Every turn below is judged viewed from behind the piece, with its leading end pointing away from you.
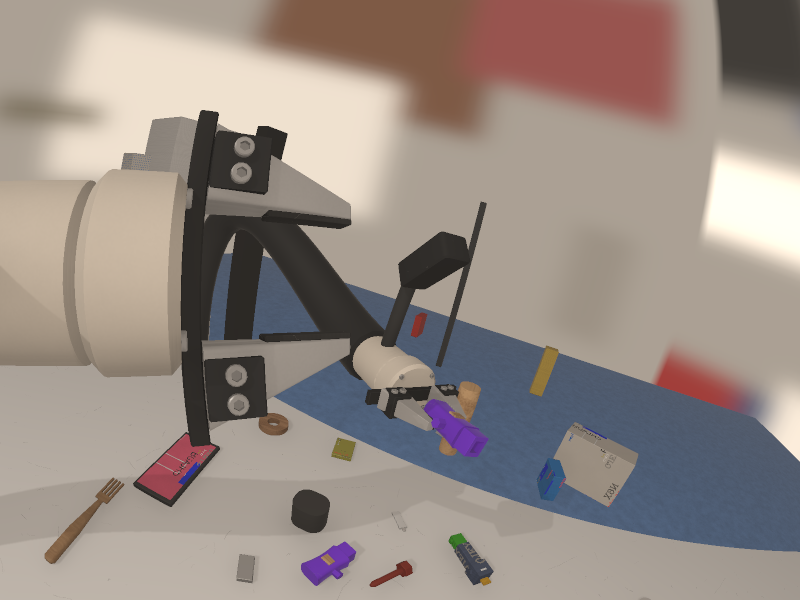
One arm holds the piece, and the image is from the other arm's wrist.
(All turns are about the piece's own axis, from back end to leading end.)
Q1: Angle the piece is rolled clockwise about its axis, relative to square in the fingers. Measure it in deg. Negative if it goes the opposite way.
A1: -16
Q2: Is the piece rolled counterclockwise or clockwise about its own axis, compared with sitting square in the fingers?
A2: Counterclockwise
